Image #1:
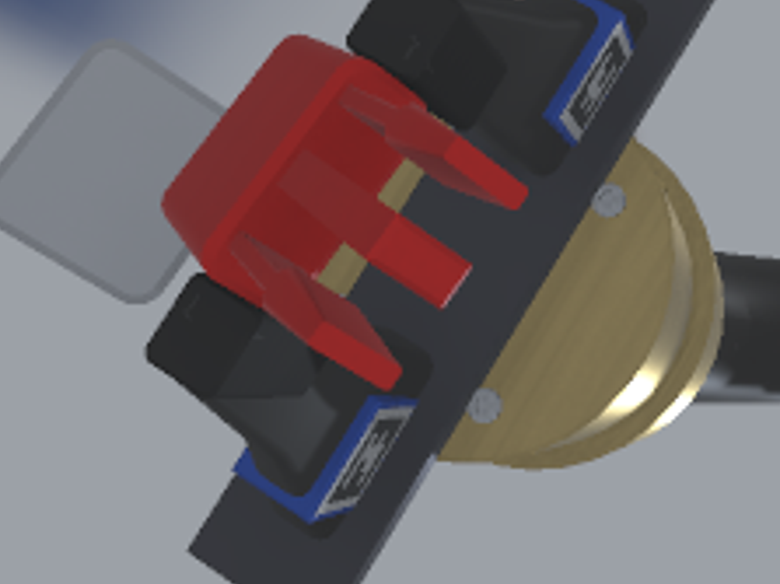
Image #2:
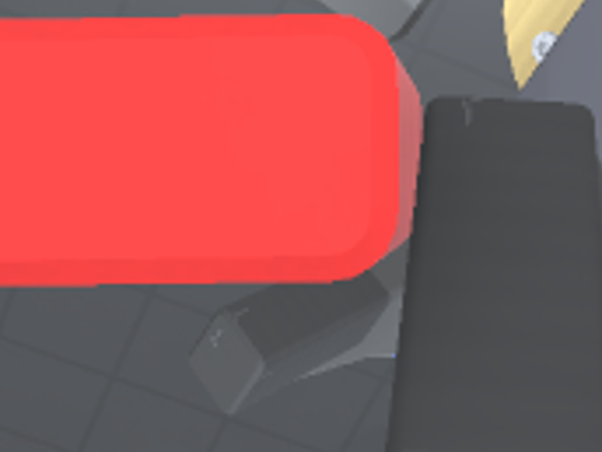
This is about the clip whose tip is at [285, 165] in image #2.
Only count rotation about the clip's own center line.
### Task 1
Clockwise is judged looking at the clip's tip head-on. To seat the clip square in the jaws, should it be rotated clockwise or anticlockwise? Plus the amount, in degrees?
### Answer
anticlockwise, 4°

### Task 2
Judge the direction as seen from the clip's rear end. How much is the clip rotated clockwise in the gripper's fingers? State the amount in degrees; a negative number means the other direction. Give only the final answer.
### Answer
-4
